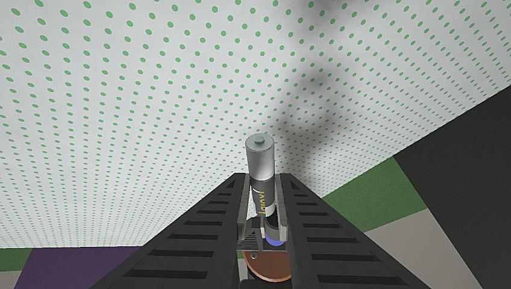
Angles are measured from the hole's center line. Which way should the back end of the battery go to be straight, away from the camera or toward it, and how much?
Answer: Toward the camera, 5 degrees.

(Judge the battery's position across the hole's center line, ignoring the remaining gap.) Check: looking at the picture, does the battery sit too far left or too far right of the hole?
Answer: Too far left
